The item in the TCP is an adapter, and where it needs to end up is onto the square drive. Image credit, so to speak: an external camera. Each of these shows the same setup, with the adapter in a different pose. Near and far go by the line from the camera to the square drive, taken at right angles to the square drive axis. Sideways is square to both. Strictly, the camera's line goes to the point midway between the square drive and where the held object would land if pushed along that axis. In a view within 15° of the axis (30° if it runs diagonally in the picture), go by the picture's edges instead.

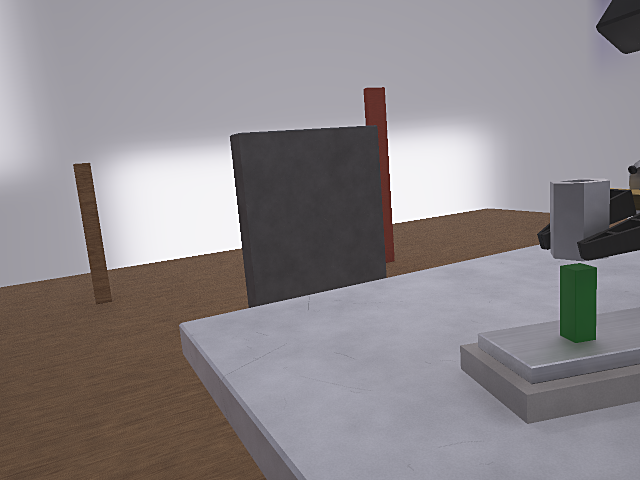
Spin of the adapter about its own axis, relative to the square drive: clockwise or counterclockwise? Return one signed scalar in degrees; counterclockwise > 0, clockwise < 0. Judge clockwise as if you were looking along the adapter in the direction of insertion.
0

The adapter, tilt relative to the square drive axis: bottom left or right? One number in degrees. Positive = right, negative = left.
0

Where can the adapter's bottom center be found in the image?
[578, 255]

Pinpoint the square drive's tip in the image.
[578, 266]

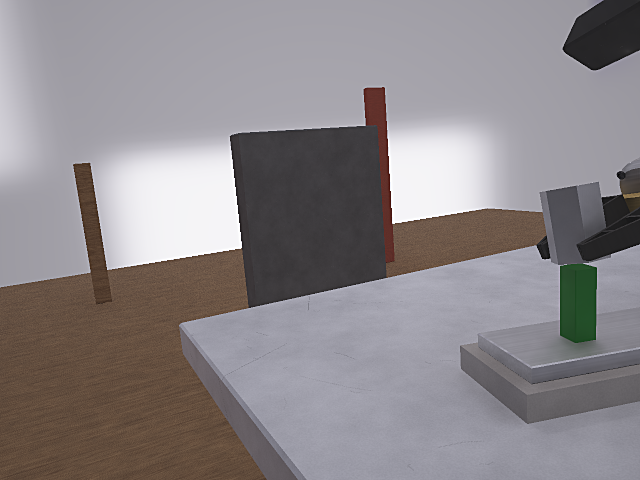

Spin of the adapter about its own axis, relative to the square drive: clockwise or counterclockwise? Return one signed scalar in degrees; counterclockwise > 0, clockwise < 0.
7

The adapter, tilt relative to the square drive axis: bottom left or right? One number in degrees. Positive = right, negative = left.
9

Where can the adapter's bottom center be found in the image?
[580, 260]

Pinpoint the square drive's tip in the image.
[578, 266]

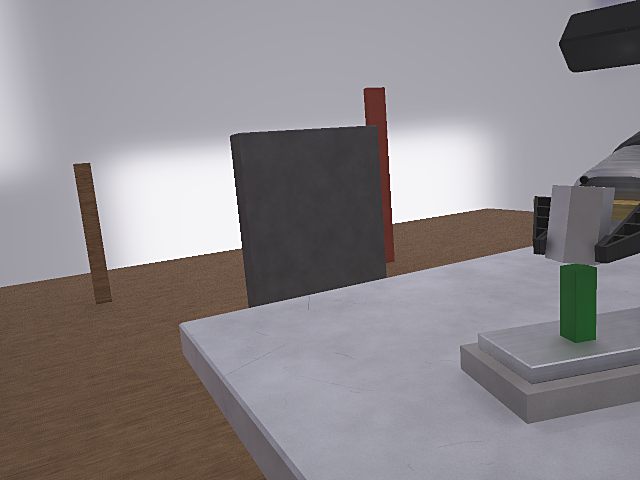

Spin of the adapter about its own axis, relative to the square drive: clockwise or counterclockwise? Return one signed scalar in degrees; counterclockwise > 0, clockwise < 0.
29

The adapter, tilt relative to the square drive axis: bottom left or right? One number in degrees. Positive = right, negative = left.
-5

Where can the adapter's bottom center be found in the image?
[574, 260]

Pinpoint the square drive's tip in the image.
[578, 266]

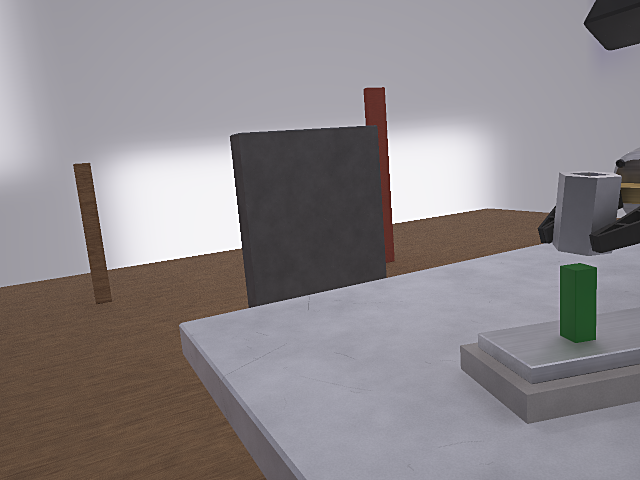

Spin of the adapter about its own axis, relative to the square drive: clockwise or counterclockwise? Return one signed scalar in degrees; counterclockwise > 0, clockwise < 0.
4

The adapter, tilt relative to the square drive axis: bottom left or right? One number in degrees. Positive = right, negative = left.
-5

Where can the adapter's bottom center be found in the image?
[580, 248]

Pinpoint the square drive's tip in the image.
[578, 266]

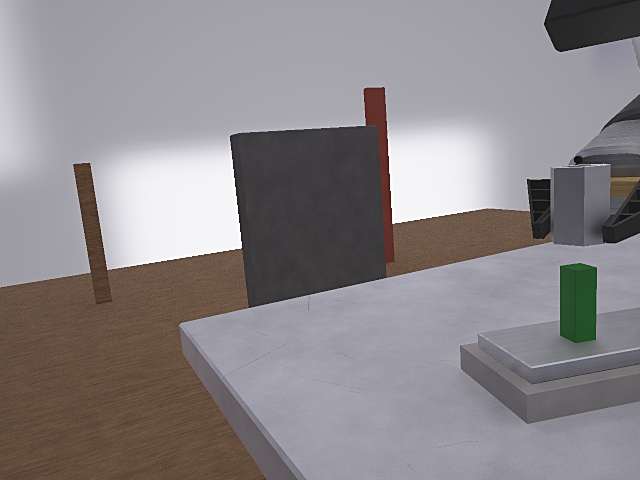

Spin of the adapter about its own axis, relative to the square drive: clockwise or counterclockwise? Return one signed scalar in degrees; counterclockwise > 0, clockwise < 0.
0

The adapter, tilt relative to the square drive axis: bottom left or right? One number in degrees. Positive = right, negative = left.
0

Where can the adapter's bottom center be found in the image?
[578, 241]

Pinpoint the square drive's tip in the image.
[578, 266]

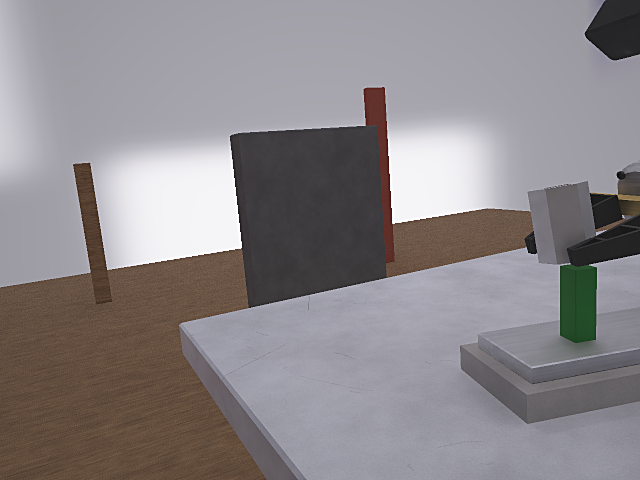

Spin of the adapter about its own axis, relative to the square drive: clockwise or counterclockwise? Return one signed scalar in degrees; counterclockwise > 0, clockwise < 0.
-29

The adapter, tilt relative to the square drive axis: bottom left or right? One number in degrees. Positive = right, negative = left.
8

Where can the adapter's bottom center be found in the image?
[568, 259]

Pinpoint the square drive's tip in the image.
[578, 266]

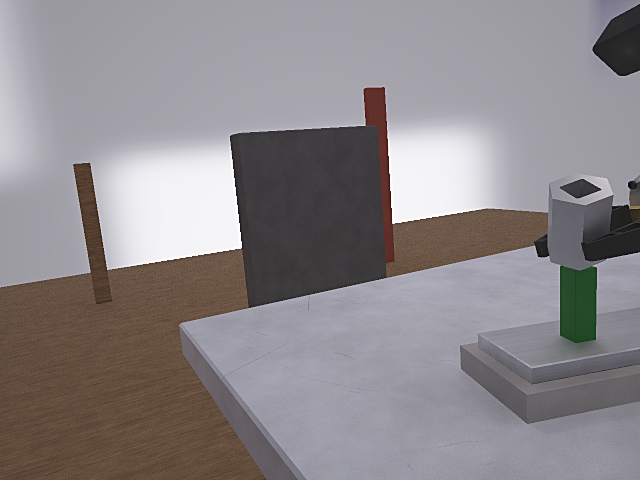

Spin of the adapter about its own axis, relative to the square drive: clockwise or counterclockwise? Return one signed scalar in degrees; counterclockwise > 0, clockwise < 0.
0

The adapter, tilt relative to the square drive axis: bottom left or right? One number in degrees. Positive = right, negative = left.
-3

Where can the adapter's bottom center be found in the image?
[575, 252]

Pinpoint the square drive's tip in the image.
[578, 266]

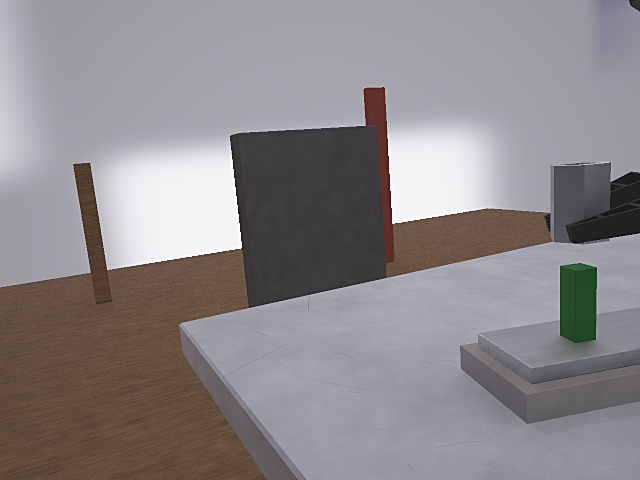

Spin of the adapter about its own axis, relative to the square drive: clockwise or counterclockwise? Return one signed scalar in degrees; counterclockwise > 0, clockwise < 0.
0

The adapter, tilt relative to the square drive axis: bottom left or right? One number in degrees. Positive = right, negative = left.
0

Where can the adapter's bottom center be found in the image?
[578, 239]

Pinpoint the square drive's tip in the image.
[578, 266]
